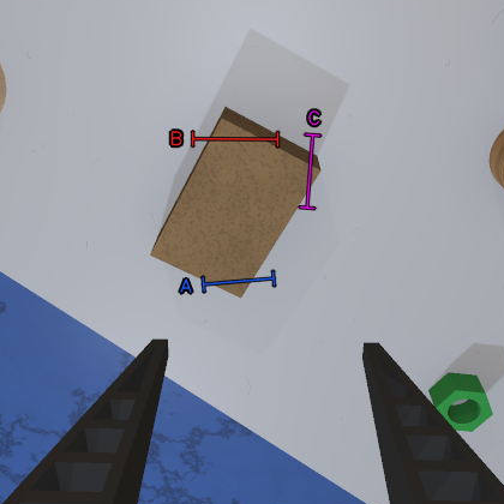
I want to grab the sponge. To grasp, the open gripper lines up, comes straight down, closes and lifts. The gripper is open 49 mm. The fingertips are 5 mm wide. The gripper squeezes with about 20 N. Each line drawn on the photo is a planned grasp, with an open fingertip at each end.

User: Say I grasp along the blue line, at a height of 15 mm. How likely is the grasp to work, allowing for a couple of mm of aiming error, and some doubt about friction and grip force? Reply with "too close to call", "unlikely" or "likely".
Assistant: unlikely
